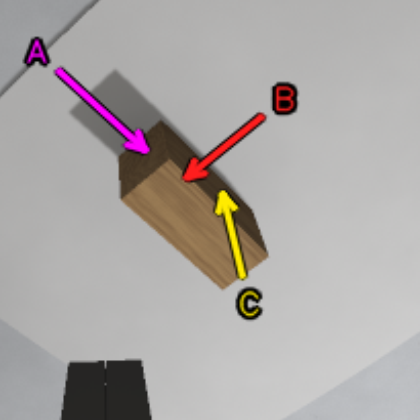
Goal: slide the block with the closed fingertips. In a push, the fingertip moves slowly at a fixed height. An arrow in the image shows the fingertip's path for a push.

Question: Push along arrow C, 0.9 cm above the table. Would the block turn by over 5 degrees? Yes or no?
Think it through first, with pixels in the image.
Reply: The push goes from (242, 276) to (222, 194).
In the image, it goes mostly up.
The center of mass is at (192, 205). Projected to the push's height, it's at (190, 194).
The push's line passes right of the center of mass.
Pushing up, right of the center of mass, turns it counterclockwise.
Answer: Yes
